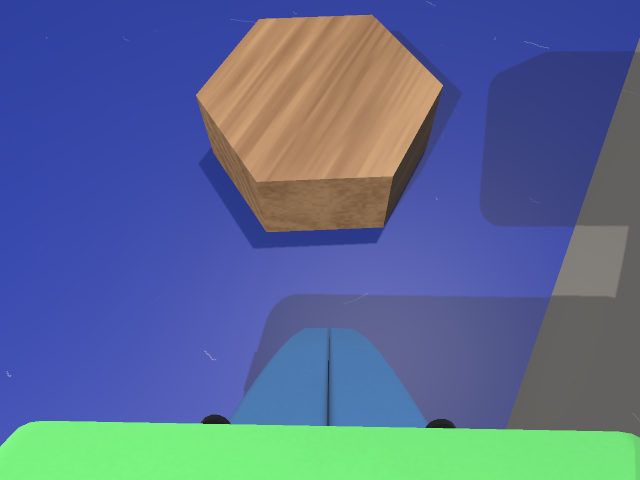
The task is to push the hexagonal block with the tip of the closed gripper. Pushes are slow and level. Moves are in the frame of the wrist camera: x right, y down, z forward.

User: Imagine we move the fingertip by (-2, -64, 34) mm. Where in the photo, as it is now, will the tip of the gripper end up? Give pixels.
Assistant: (320, 128)

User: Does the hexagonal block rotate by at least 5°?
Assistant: No.

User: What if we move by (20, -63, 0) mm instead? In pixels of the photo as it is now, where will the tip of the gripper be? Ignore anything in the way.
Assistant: (403, 102)

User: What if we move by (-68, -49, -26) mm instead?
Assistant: (24, 135)

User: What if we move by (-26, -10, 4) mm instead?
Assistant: (234, 299)

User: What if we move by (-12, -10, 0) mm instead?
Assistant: (283, 298)
